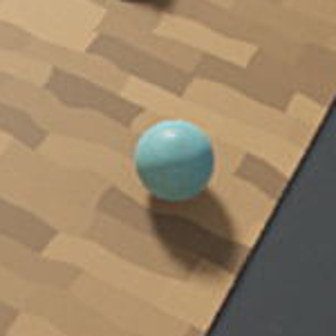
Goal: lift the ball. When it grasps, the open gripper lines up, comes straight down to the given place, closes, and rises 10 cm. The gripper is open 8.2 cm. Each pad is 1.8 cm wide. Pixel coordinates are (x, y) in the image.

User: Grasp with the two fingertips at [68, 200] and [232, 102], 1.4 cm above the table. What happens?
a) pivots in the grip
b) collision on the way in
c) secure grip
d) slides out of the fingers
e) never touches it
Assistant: c
